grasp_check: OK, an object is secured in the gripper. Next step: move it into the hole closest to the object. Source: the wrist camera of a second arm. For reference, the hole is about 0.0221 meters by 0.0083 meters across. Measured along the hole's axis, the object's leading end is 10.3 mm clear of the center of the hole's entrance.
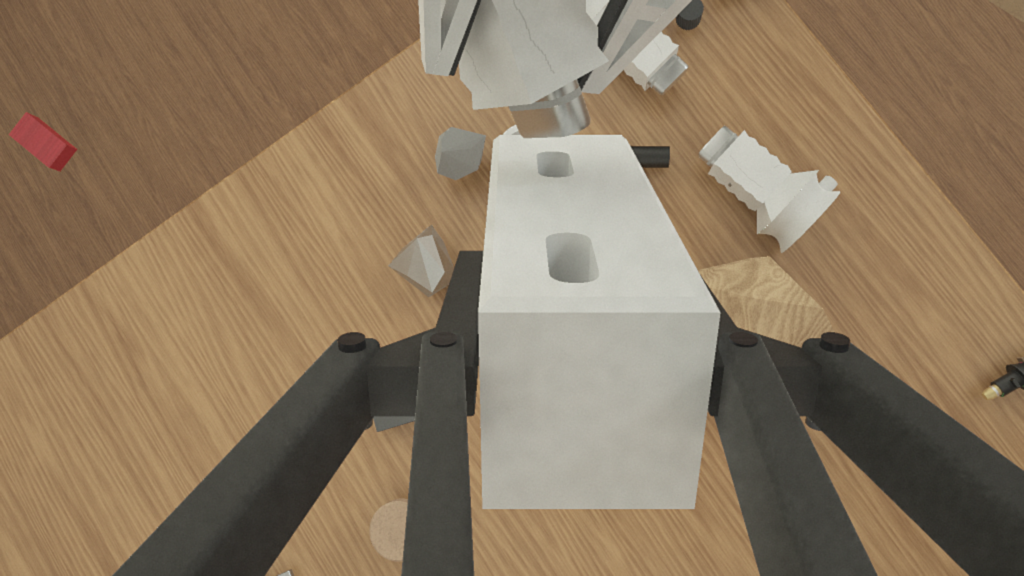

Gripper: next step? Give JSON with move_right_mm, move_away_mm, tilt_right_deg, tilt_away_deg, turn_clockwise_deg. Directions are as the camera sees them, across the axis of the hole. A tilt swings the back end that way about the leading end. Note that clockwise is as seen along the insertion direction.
{"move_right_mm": 0.0, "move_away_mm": 9.6, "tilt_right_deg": 22, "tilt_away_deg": 0, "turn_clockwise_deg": 35}

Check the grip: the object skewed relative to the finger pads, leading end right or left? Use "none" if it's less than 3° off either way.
Right

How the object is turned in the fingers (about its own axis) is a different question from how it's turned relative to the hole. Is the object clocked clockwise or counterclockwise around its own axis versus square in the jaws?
Counterclockwise

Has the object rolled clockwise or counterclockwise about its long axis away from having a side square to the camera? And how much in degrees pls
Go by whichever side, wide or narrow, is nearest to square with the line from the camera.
33° counterclockwise
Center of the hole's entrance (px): (554, 163)
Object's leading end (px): (555, 130)
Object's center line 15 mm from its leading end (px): (530, 65)
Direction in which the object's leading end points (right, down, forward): [0.37, 0.85, 0.38]
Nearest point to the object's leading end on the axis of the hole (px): (555, 120)
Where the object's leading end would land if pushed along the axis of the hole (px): (554, 175)
